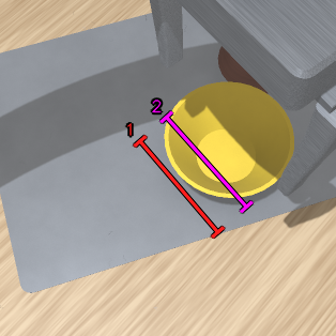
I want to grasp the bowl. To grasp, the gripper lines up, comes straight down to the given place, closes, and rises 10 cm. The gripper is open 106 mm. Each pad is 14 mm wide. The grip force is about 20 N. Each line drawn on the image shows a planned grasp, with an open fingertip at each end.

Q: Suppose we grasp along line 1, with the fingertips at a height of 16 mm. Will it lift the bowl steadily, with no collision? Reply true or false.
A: false
